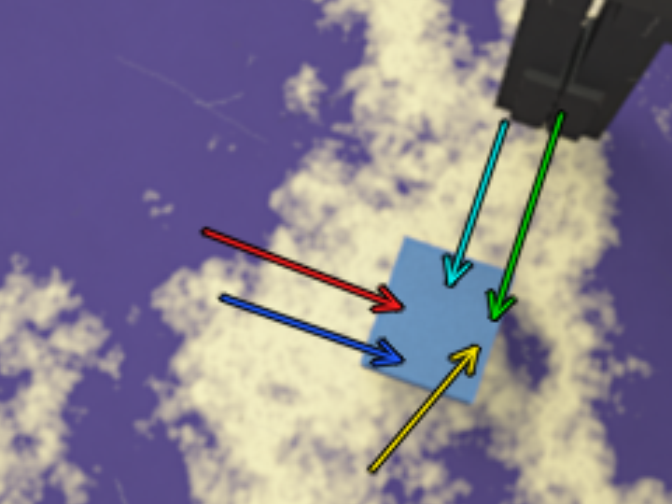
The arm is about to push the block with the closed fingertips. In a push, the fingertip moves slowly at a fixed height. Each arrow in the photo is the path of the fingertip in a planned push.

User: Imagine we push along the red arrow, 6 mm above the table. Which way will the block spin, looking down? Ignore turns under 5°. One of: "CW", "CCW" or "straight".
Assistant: straight
